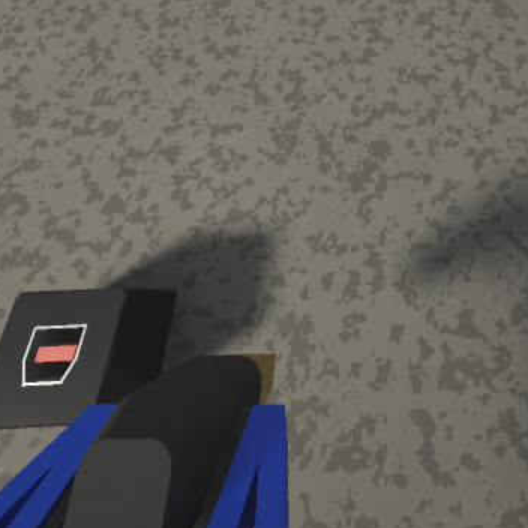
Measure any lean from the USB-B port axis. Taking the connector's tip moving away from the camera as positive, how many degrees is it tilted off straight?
-3°
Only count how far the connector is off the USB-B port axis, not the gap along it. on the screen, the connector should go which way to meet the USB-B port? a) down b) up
b
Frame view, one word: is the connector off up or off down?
down
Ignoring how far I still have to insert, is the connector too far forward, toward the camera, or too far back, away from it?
It's too far forward.
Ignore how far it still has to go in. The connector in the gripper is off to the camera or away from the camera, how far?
To the camera, 35.3 mm.
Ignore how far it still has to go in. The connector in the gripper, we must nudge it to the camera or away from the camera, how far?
Away from the camera, 35.3 mm.
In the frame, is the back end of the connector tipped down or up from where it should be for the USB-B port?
down
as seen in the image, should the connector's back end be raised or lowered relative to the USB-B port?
it should be raised.
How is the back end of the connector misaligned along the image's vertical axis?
Tilted down
